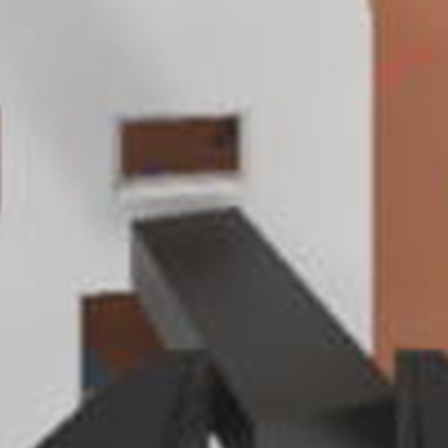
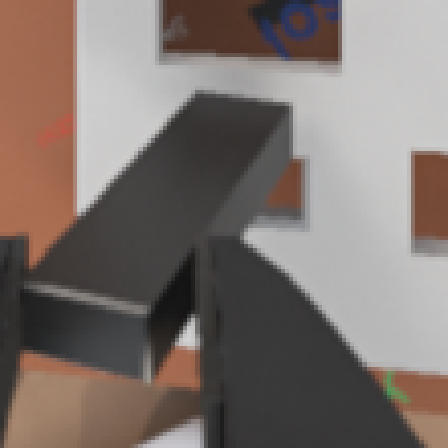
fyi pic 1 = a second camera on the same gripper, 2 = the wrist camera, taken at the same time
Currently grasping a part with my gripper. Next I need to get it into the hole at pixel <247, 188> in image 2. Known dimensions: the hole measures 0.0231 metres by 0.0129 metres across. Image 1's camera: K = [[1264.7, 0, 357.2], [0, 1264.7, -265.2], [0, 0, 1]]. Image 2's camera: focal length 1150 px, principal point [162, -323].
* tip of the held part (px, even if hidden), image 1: [183, 240]
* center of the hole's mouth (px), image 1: [182, 153]
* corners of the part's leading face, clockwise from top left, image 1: [132, 222], [233, 208], [233, 258], [132, 273]
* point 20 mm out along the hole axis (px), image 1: [186, 188]
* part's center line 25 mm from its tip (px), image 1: [218, 290]
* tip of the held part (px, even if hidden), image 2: [245, 121]
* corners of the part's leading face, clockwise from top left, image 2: [201, 92], [291, 105], [291, 151], [201, 136]
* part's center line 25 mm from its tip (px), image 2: [206, 172]
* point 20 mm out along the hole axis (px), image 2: [237, 234]
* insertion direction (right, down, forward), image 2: [0.18, -0.01, 0.98]
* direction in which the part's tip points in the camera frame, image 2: [0.37, -0.03, 0.93]
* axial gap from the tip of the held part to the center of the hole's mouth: 3.1 mm
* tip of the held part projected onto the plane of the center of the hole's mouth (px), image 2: [247, 115]
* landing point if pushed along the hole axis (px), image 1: [182, 234]

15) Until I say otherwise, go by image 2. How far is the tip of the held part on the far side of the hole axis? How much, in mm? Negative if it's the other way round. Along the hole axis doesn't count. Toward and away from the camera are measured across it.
-15.2

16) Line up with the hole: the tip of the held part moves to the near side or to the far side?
far side

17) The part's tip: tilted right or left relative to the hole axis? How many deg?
11° right

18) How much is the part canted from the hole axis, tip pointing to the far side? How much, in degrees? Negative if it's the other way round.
-4

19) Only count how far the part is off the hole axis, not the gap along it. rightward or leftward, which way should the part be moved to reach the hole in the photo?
rightward

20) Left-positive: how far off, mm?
3.8 mm
